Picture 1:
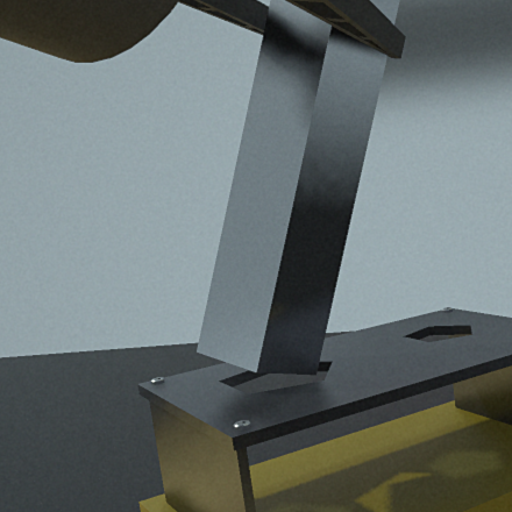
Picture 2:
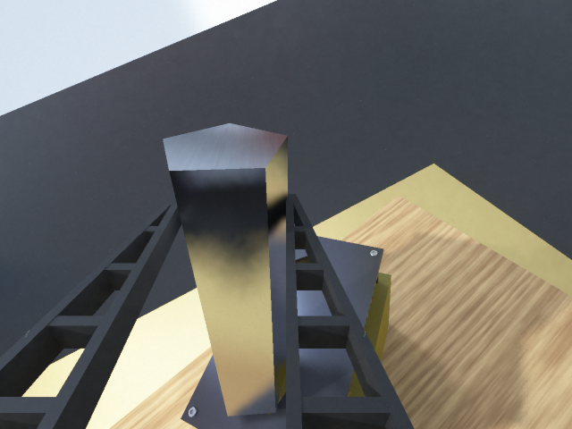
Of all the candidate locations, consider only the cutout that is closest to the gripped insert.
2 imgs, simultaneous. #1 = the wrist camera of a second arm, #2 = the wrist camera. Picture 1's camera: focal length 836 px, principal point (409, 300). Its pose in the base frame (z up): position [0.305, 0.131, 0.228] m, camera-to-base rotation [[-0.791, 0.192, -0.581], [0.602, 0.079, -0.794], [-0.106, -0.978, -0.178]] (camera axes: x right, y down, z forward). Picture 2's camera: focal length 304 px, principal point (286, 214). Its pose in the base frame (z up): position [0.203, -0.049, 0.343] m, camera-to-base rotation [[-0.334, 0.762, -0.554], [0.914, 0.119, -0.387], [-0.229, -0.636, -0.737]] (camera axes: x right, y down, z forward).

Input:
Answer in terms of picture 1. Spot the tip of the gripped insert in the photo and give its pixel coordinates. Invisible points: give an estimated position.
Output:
(257, 360)
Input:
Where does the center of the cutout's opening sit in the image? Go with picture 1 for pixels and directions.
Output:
(279, 375)
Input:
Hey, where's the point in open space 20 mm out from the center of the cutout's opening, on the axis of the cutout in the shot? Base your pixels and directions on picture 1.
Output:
(271, 317)
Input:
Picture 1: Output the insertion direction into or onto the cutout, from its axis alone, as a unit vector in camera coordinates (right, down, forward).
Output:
[0.11, 0.98, 0.18]
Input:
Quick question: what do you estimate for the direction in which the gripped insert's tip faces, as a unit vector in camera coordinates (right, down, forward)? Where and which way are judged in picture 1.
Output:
[-0.22, 0.97, 0.08]
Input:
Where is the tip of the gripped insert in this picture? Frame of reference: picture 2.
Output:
(252, 381)
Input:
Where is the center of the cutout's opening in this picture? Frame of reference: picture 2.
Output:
(263, 373)
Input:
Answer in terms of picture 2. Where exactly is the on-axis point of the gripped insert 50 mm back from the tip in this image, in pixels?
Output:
(245, 325)
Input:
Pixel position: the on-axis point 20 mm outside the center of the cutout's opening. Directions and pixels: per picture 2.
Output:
(252, 364)
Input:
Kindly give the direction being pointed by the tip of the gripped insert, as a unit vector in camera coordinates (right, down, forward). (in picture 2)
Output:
[0.00, 0.83, 0.56]
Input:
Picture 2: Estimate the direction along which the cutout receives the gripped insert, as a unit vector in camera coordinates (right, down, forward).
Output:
[0.23, 0.64, 0.74]
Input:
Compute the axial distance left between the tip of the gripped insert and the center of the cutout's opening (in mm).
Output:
6.5 mm
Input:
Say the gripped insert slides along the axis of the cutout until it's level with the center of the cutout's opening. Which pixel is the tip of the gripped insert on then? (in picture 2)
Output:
(256, 383)
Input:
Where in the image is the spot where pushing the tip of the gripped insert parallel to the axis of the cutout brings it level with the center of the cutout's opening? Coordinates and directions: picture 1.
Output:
(260, 378)
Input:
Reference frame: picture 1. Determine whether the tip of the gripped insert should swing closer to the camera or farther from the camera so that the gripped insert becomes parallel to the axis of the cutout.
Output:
Farther
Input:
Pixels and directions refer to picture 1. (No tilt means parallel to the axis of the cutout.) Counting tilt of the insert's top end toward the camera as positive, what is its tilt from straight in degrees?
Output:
-2°
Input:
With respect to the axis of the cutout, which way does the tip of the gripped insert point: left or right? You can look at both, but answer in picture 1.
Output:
Left
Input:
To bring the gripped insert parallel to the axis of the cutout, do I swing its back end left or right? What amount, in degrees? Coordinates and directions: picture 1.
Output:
Left, 20 degrees
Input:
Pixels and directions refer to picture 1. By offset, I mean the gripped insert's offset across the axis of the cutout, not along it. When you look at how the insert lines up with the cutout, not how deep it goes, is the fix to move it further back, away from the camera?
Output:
Yes
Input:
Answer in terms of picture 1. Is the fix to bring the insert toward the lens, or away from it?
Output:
Away from the lens, 1.0 mm.
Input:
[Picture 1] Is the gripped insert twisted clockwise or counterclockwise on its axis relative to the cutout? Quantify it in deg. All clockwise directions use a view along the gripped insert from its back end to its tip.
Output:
Counterclockwise, 28 degrees
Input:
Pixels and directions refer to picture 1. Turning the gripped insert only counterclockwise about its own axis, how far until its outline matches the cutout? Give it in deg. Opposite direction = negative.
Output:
-28
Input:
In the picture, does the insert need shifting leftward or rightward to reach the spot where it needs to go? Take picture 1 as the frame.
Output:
It needs shifting rightward.
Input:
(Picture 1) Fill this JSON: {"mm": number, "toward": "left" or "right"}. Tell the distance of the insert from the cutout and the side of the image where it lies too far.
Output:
{"mm": 6.4, "toward": "left"}
